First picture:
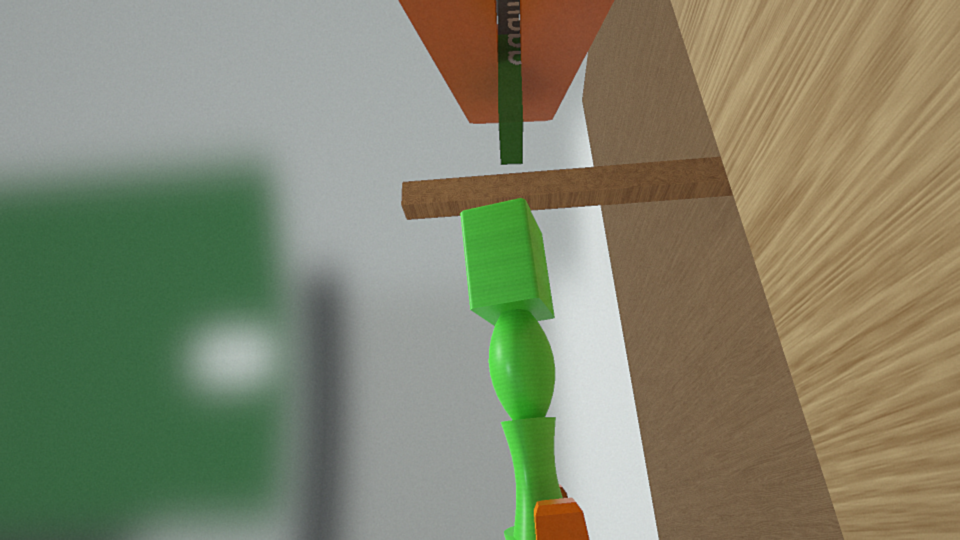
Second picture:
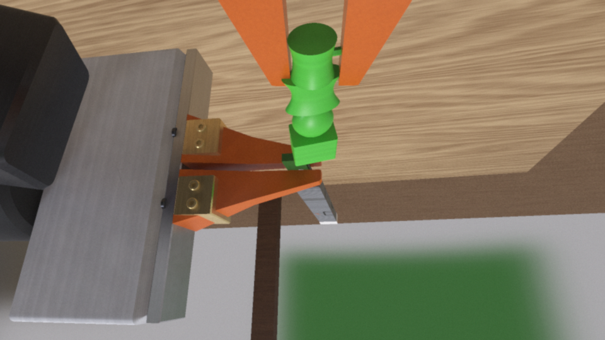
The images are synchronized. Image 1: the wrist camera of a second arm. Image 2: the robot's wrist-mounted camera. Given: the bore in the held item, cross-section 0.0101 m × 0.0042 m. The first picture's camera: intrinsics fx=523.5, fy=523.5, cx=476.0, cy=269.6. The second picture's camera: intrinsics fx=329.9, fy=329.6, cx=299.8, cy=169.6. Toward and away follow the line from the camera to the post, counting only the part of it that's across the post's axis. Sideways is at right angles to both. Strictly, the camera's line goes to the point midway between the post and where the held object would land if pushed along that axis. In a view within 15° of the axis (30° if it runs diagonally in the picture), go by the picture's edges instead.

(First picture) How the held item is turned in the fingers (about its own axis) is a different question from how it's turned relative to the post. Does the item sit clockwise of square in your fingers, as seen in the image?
No
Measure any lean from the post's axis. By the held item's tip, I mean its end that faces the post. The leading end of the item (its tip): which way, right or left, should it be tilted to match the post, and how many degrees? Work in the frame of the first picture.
Right, 6°
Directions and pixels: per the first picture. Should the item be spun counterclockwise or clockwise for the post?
Clockwise
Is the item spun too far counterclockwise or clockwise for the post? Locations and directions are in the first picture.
Counterclockwise
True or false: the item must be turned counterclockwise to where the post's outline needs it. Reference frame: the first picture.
False
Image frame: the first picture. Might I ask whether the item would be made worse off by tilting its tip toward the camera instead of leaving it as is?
Yes
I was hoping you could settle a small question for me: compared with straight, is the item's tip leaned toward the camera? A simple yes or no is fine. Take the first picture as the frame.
Yes
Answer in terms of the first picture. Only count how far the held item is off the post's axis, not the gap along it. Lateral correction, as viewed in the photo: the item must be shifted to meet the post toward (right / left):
Right
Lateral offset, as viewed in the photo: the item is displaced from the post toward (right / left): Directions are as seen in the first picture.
Left
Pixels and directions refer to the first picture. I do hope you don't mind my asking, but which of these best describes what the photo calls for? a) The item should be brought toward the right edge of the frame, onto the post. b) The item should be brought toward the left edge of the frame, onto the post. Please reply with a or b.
a
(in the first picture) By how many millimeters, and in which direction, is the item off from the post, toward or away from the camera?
9.6 mm away from the camera
